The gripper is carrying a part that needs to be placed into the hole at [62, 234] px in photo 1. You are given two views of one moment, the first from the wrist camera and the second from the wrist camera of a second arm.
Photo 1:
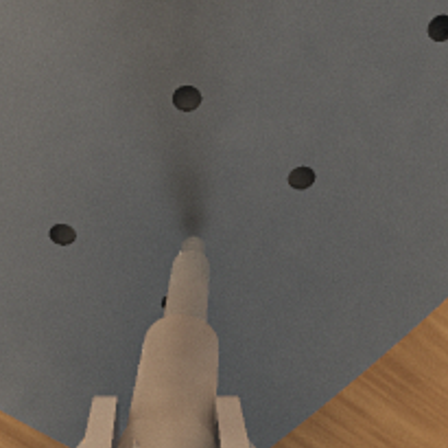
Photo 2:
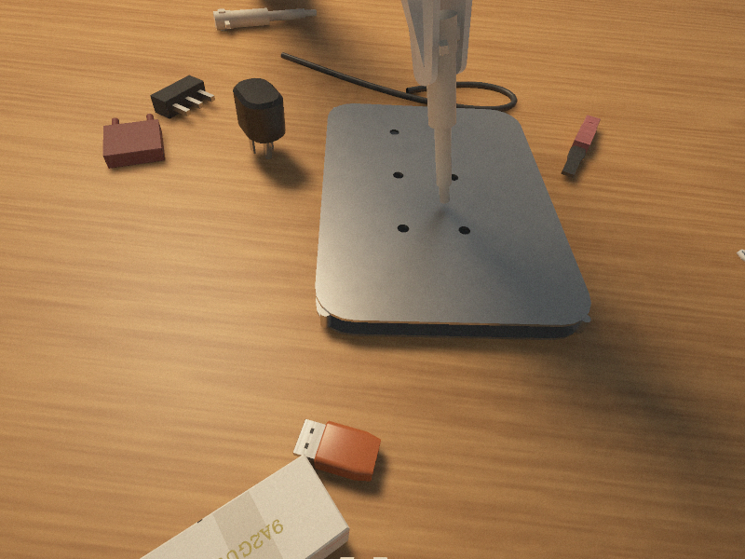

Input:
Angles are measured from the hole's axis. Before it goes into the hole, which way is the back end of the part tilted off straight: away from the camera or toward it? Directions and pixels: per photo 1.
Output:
The back end is tilted 12° toward the camera.
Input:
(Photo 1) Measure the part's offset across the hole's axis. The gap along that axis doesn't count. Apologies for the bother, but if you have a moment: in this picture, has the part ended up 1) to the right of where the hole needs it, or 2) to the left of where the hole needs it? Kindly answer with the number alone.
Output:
1
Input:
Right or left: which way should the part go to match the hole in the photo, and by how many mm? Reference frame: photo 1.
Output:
Left, 30 mm
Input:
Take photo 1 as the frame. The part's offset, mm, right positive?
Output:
30 mm
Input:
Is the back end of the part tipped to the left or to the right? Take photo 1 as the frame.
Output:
left
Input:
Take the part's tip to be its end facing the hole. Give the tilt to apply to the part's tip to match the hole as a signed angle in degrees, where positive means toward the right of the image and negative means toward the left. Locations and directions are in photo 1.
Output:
-5°
